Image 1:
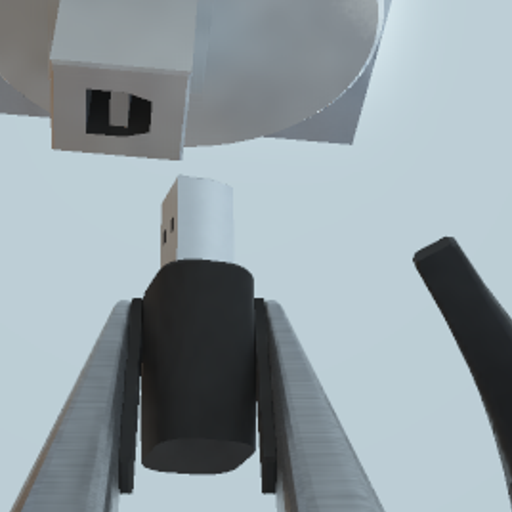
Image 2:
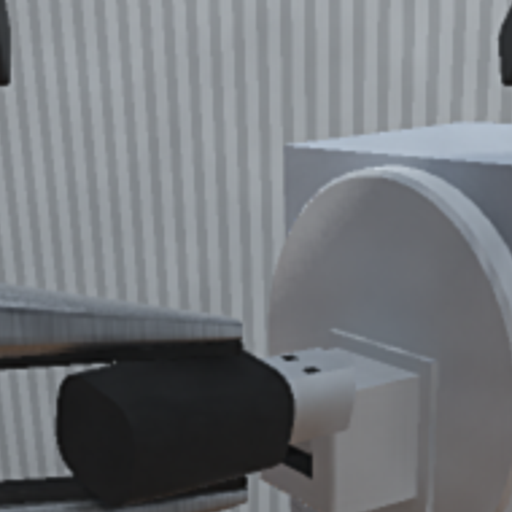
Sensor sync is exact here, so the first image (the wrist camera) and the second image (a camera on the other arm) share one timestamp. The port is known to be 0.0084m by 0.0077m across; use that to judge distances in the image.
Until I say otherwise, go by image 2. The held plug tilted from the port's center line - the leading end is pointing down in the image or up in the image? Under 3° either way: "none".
none
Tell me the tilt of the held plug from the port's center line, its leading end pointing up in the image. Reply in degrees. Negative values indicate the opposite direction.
0
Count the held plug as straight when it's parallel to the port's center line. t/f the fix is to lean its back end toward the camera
false
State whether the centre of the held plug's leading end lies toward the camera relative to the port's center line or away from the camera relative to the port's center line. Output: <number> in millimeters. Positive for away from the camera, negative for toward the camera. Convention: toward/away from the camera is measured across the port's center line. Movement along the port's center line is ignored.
-14.3
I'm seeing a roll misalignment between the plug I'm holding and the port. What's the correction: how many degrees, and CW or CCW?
12° CCW
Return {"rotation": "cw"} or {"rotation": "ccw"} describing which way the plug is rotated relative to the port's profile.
{"rotation": "cw"}
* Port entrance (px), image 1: x=118, y=114
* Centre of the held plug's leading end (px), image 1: x=198, y=192
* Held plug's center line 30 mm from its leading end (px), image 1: x=197, y=435
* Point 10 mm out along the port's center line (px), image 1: x=110, y=183
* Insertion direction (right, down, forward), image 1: [0.05, -0.75, 0.66]
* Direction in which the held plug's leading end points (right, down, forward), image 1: [0.00, -0.84, 0.54]
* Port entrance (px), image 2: x=292, y=441
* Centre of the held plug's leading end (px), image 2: x=331, y=385
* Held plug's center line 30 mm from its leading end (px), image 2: x=113, y=435
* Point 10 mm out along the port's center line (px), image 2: x=224, y=458
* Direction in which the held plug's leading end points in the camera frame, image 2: [0.82, -0.23, 0.53]
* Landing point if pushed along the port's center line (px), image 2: x=346, y=382
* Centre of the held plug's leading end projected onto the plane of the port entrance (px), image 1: x=199, y=178
